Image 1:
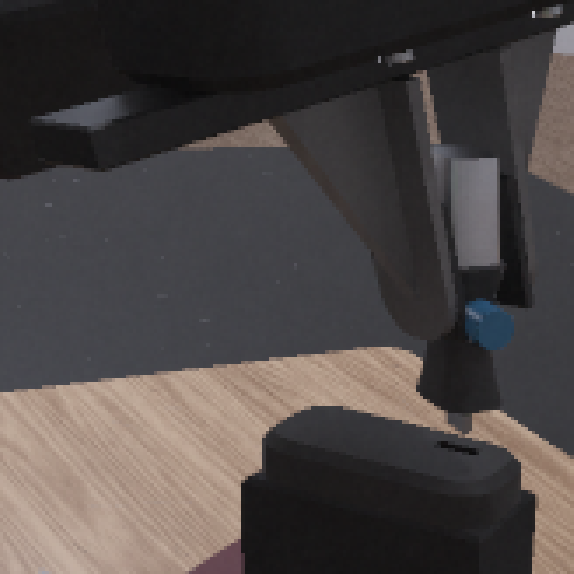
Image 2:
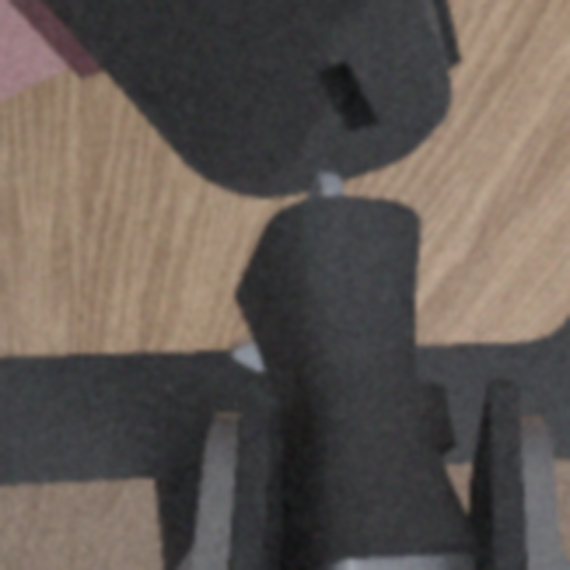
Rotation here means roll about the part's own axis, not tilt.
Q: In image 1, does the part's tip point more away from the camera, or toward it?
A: away

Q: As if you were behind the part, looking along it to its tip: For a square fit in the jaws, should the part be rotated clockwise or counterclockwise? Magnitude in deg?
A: 20° counterclockwise
